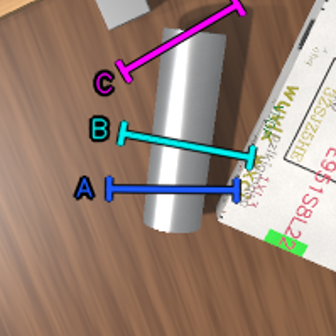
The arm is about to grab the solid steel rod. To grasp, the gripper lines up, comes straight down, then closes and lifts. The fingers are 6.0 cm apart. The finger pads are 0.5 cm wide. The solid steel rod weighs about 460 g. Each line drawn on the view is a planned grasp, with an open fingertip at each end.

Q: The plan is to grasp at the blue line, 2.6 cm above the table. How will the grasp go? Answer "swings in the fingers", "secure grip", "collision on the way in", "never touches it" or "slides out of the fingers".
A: slides out of the fingers
